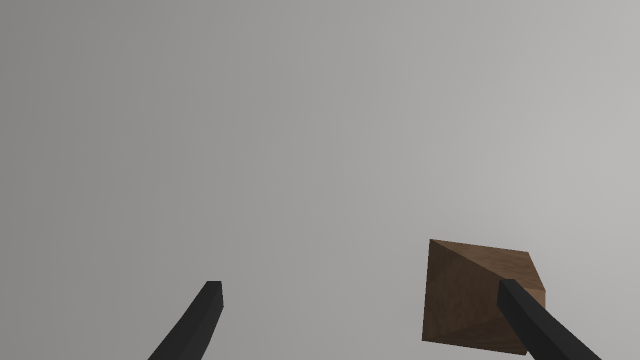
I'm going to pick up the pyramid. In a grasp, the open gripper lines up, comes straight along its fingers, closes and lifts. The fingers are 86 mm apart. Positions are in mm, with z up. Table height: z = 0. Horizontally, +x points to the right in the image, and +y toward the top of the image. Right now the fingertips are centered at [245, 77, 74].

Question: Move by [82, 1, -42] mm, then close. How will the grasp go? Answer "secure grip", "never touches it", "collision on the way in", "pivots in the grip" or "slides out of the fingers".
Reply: secure grip

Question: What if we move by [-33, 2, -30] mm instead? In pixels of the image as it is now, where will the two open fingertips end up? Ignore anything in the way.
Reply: [154, 286] and [378, 285]

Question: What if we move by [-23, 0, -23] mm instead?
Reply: [175, 292] and [410, 290]

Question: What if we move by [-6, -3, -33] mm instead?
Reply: [227, 300] and [451, 298]

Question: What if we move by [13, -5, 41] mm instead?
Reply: [237, 323] and [634, 321]

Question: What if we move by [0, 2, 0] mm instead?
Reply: [223, 288] and [497, 287]

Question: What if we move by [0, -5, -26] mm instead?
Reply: [238, 306] and [471, 305]
